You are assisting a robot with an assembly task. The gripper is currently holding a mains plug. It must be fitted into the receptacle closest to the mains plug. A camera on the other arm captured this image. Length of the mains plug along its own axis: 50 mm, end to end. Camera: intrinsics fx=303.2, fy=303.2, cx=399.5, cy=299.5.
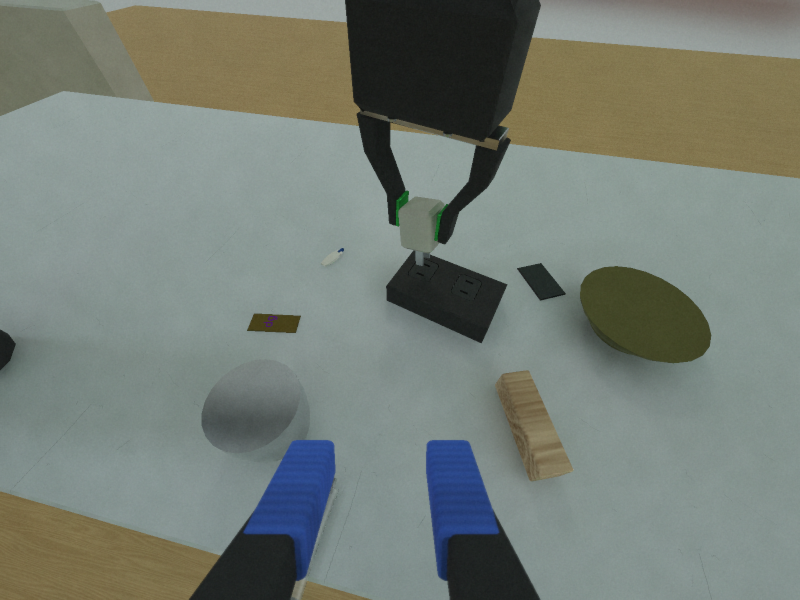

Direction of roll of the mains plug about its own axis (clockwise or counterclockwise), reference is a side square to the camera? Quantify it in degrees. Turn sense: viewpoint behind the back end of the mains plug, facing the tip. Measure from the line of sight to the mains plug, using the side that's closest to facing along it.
clockwise, 27°
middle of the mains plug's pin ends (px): (423, 261)
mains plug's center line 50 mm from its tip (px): (421, 204)
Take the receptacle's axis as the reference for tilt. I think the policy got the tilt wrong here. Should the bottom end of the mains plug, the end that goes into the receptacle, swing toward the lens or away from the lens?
away
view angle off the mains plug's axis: 57°
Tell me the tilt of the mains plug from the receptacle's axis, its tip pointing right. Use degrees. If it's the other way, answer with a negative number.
7
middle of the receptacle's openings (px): (423, 269)
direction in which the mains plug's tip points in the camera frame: [0.07, 0.76, 0.65]
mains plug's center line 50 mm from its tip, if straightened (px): (429, 211)
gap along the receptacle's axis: 12.5 mm
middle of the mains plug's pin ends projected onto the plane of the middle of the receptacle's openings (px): (421, 271)
